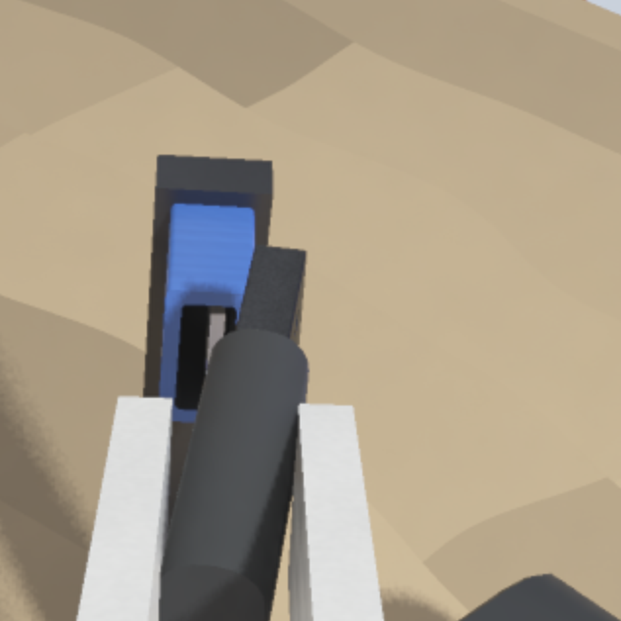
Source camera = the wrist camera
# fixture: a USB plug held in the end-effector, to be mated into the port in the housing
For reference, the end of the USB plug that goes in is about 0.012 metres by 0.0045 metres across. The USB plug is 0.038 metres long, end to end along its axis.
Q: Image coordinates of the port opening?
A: (205, 359)

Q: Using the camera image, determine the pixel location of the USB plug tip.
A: (277, 300)

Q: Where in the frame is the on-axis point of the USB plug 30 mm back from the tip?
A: (225, 550)

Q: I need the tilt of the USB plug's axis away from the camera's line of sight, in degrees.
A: 40 degrees

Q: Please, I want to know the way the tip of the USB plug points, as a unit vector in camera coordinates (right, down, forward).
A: [0.20, -0.70, 0.68]

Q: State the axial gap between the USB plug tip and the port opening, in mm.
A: 9.2 mm

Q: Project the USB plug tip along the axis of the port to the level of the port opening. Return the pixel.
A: (275, 240)

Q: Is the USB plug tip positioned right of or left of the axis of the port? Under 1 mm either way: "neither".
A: Right

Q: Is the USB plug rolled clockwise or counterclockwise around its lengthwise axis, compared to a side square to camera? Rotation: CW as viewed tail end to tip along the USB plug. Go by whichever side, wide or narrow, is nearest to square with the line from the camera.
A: Counterclockwise

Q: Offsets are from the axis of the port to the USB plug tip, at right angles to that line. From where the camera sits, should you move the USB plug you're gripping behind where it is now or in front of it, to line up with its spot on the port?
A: Behind

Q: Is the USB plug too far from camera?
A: No

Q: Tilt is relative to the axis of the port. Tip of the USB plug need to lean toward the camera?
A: No

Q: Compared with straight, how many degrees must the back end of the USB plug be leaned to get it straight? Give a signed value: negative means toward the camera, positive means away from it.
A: -4°

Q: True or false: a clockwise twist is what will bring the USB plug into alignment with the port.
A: True

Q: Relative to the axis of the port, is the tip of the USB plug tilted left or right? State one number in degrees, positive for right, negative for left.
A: +8

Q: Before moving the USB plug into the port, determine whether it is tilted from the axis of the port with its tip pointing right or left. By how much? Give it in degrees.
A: Right, 8 degrees

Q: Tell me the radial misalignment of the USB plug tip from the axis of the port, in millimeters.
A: 15.0 mm
